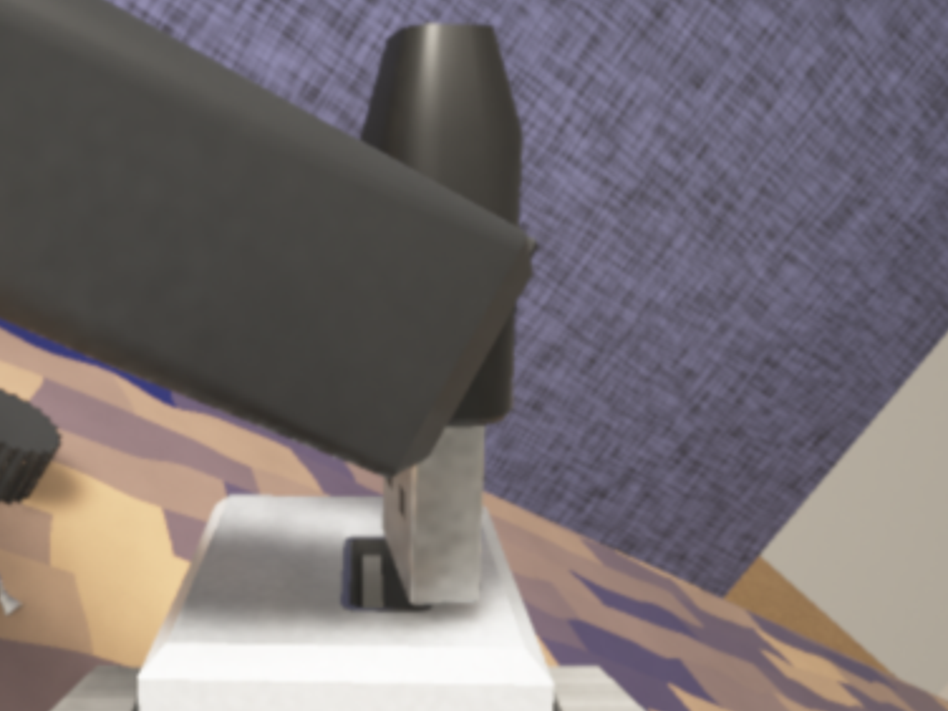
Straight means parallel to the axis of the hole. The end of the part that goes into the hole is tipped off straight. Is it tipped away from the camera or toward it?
away

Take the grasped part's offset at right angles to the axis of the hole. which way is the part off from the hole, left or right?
right

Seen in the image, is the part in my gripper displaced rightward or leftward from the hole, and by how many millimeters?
Rightward, 3 mm

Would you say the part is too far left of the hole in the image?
No

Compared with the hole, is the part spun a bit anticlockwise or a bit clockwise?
anticlockwise

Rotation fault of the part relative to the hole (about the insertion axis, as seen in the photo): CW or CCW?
CCW

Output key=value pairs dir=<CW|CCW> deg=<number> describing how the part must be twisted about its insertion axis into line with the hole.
dir=CW deg=7

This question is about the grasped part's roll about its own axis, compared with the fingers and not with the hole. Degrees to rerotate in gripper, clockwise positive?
+7°

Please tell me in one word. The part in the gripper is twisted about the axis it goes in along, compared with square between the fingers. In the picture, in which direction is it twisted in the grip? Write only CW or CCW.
CCW

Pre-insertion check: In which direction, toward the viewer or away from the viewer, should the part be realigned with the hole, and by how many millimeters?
Away from the viewer, 4 mm

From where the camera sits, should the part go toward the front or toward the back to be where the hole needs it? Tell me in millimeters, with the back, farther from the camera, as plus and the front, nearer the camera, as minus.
+4 mm
